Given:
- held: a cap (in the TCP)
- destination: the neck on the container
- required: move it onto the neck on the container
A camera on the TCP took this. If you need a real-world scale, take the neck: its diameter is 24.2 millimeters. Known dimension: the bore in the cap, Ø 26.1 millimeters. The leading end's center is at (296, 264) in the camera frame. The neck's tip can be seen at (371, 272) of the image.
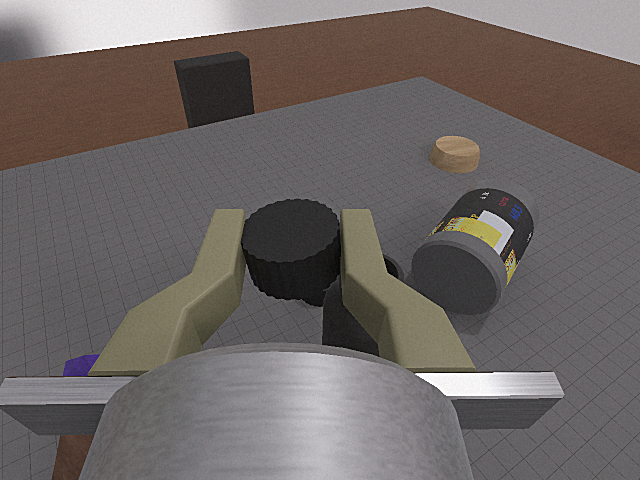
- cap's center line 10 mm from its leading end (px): (292, 242)
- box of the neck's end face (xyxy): [340, 251, 402, 296]
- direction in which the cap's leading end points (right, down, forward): [0.09, 0.75, 0.65]
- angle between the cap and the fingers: 95°
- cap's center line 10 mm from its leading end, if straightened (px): (295, 242)
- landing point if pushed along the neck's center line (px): (297, 288)
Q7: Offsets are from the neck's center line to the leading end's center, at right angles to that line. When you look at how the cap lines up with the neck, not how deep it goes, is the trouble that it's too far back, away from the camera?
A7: No
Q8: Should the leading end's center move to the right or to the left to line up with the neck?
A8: right
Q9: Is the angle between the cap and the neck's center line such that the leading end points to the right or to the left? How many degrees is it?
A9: 6° right
